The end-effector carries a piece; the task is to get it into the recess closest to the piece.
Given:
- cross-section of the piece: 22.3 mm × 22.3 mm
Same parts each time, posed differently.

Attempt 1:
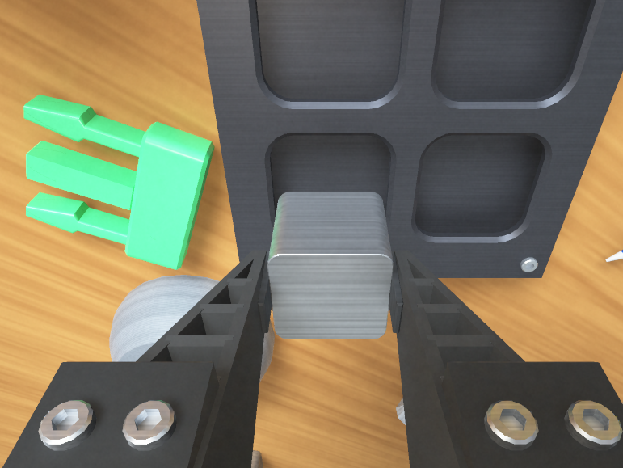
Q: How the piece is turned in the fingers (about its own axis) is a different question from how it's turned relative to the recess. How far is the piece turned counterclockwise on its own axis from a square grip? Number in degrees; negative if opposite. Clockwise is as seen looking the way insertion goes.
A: 0

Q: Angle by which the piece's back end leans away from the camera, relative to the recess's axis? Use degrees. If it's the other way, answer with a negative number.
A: 0

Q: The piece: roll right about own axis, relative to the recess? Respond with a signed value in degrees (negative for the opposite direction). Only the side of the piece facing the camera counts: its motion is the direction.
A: 0

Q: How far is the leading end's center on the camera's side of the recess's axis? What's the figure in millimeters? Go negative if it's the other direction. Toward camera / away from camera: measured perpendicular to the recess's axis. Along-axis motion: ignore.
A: 0.0

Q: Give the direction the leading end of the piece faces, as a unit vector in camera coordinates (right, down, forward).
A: [0.00, -0.63, 0.77]

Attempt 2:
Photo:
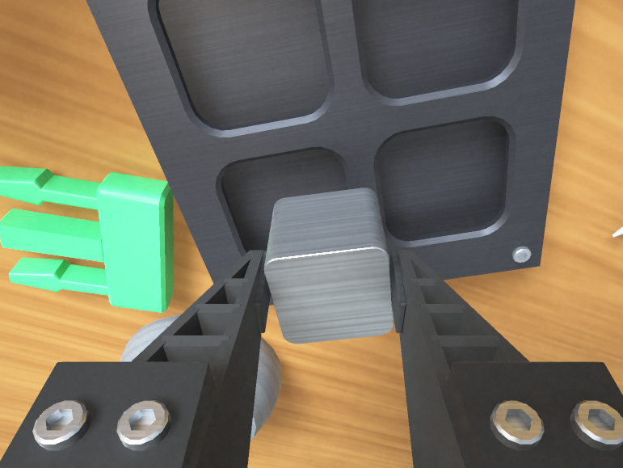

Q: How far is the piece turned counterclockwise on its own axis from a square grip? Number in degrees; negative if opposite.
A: 8

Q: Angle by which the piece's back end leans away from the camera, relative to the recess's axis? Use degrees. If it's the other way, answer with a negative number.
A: 0

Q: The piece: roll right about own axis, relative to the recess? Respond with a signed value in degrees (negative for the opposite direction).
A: 3

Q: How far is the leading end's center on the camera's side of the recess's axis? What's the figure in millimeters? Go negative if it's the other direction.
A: 1.9

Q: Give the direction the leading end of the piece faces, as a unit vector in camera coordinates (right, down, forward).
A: [-0.02, -0.62, 0.79]

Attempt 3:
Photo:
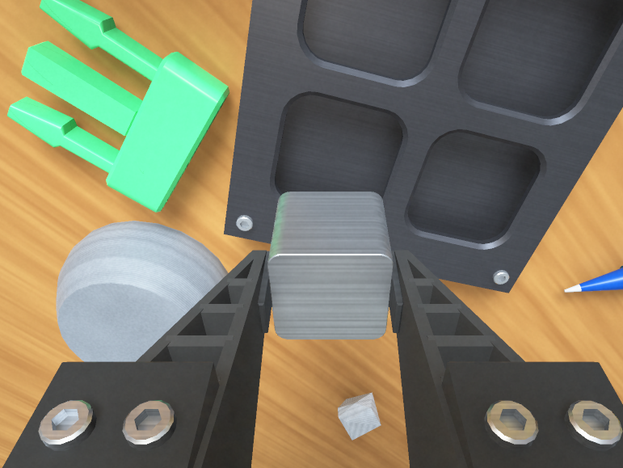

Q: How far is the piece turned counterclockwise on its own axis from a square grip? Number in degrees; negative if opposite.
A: 0

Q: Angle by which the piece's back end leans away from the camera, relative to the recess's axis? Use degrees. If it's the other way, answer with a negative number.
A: 4

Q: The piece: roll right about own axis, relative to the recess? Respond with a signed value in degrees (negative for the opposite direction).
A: -14

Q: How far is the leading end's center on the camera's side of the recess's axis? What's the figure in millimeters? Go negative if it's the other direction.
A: -6.9

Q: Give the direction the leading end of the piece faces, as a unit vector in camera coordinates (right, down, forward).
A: [0.00, -0.63, 0.77]

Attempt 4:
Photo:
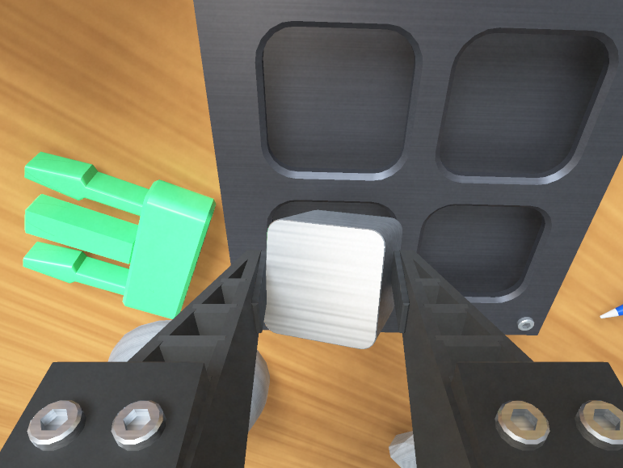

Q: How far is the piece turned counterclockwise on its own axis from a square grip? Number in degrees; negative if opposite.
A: -4

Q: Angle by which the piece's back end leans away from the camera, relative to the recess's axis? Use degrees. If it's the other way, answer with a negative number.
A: -28

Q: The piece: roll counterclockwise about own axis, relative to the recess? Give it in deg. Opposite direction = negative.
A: 2

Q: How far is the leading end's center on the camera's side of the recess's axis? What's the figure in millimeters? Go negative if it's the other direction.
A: 6.6

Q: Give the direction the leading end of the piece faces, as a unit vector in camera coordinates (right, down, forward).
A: [0.29, -0.19, 0.94]
